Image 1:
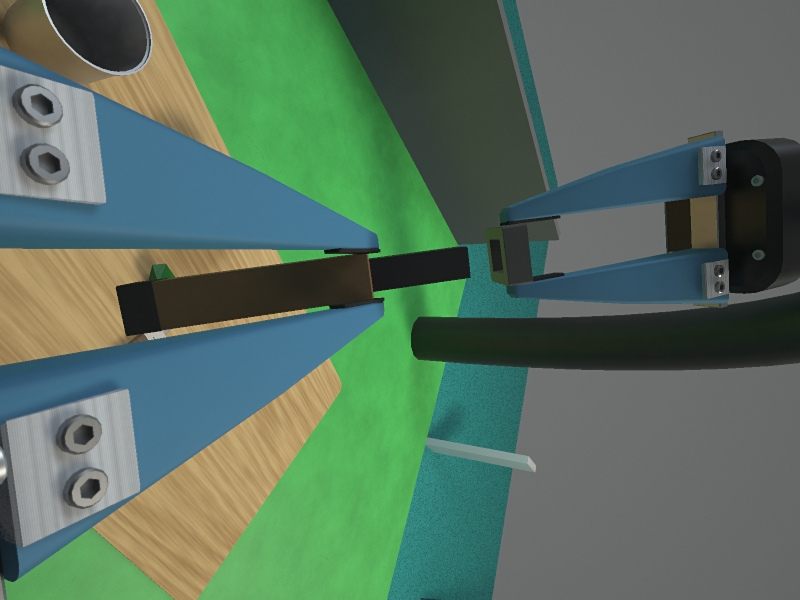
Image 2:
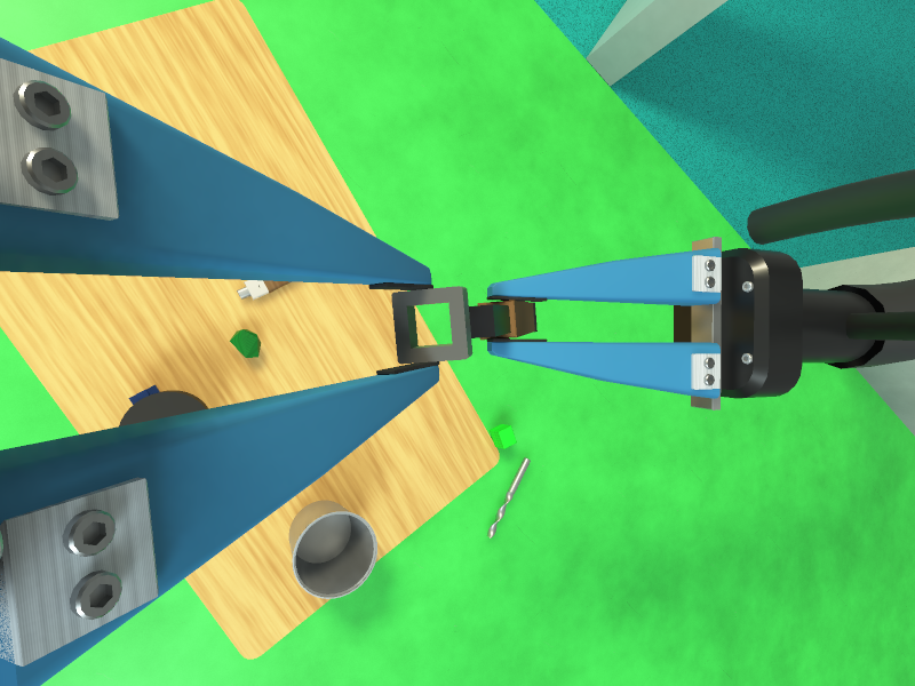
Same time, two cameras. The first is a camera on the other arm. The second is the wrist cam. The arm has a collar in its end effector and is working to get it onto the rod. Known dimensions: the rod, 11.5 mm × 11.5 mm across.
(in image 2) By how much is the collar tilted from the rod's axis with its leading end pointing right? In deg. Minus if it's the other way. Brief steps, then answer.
Leading end at (436, 324)
10 mm back along its center line: (429, 325)
If it were straight, that would be at (426, 325)
The difference has a component of 2.3 px right
At about 3.04 px/mm, that's 2.3 / 3.04 = 0.8 mm
Its rear end leans asin(0.8 / 10) = 5° that way, so its leading end points left
=> -5
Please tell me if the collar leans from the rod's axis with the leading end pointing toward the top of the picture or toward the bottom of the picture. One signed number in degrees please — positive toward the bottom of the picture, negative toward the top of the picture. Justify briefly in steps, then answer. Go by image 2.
Leading end at (436, 324)
10 mm back along its center line: (429, 325)
If it were straight, that would be at (426, 325)
The difference has a component of 0.7 px toward the bottom of the picture
At about 3.19 px/mm, that's 0.7 / 3.19 = 0.2 mm
Its rear end leans asin(0.2 / 10) = 1° that way, so its leading end points toward the top of the picture
=> -1
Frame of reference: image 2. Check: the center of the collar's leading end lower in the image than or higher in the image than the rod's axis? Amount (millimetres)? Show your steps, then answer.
Leading end at (436, 324), rod at (478, 321)
Gap along the axis ≈ 17.0 mm
Pushed straight on, it lands at (449, 323)
Its miss has a component of 1.5 px toward the bottom of the picture
Scale that way ≈ 2.77 px/mm
Offset = 1.5 / 2.77 = 0.5 mm
=> 0.5 mm lower
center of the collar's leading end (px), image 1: (496, 256)
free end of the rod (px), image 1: (464, 261)
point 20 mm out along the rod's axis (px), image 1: (514, 254)
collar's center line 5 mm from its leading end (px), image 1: (508, 254)
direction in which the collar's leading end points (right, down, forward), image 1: [-0.98, 0.16, -0.08]
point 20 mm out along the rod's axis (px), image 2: (464, 322)
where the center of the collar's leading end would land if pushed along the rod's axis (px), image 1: (456, 261)
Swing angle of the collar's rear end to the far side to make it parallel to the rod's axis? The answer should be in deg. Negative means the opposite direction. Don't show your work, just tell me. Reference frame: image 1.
+4
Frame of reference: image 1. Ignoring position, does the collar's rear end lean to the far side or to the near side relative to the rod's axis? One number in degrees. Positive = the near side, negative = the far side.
+4
